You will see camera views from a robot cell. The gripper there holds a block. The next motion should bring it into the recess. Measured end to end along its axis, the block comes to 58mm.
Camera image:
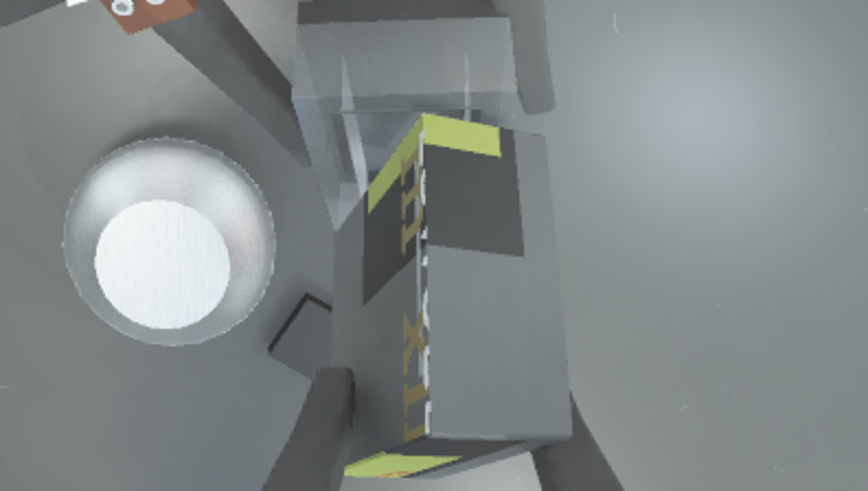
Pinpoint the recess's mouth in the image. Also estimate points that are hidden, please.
[411, 179]

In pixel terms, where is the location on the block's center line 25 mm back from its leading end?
[431, 298]

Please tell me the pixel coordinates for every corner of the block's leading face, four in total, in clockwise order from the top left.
[424, 112], [540, 135], [430, 244], [337, 231]

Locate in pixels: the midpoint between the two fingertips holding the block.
[437, 384]

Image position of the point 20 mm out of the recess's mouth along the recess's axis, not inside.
[412, 260]

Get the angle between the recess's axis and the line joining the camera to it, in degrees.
64

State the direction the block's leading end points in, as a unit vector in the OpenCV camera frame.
[-0.01, -0.87, 0.50]

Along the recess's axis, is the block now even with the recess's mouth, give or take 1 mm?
No

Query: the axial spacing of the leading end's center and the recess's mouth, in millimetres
7.7

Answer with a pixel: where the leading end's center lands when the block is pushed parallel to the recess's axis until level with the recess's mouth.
[427, 156]

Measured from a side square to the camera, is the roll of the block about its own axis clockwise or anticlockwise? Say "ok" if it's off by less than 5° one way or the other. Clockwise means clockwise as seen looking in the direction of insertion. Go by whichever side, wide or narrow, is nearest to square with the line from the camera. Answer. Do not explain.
Clockwise

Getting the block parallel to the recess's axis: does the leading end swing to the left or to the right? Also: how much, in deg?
0°

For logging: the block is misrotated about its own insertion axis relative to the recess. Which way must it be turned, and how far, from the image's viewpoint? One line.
counterclockwise 23 degrees

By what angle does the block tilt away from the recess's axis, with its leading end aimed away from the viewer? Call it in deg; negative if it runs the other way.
2

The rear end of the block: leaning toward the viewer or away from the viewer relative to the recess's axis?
Toward

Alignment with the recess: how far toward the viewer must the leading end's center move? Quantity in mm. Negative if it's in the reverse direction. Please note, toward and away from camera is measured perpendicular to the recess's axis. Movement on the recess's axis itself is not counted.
-11.5

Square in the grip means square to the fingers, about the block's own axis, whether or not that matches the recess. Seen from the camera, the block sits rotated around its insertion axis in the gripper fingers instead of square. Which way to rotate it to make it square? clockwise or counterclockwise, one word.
counterclockwise

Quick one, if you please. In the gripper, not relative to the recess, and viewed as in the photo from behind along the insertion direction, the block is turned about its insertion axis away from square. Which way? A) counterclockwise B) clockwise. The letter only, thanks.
B
